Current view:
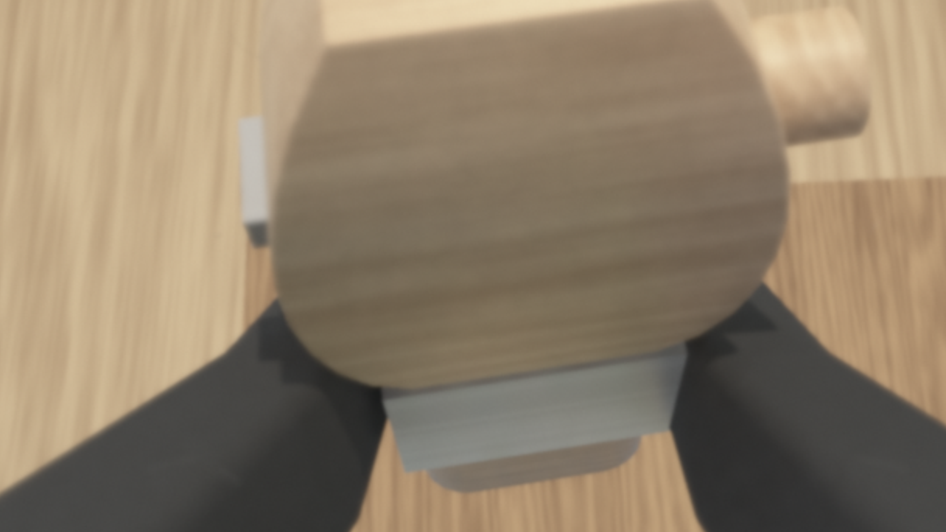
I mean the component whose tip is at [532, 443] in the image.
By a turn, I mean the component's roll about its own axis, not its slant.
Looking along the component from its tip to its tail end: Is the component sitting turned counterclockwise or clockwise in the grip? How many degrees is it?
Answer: clockwise, 9°

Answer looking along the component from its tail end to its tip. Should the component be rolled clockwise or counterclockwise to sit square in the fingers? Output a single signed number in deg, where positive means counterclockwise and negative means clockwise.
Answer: -9
